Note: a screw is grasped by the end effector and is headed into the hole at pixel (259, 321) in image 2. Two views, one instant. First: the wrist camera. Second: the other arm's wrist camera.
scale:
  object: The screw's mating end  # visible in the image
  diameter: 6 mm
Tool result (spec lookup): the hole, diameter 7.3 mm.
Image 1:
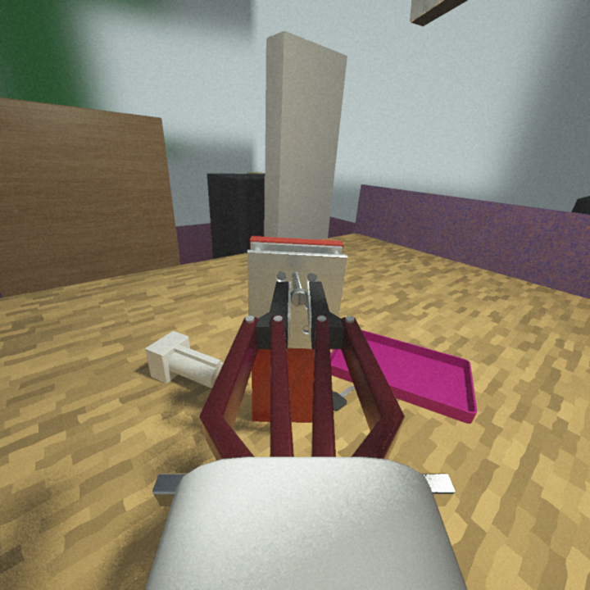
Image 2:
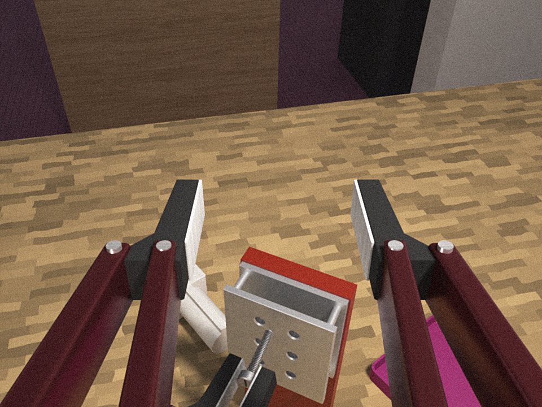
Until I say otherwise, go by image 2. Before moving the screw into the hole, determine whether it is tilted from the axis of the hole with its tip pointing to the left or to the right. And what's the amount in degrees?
left, 3.5°

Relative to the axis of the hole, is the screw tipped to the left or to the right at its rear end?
right

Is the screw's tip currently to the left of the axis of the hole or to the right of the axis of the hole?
right

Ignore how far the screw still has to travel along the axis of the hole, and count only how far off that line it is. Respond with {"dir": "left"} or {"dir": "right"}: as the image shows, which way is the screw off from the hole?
{"dir": "right"}

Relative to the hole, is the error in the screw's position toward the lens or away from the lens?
Toward the lens

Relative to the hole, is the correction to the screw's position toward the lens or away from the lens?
Away from the lens

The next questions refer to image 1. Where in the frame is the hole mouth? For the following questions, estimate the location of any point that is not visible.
(281, 276)

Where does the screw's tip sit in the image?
(295, 275)

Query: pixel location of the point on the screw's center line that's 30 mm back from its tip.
(298, 293)

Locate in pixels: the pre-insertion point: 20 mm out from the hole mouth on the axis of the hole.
(280, 287)

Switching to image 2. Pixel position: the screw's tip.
(269, 331)

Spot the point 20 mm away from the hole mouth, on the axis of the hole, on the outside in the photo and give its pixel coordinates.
(245, 345)

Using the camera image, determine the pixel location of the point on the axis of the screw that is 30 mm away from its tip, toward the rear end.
(250, 372)

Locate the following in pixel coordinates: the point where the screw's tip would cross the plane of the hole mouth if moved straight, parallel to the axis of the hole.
(274, 323)

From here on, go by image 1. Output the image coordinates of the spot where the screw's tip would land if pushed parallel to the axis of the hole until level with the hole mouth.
(295, 271)

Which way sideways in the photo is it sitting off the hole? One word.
right
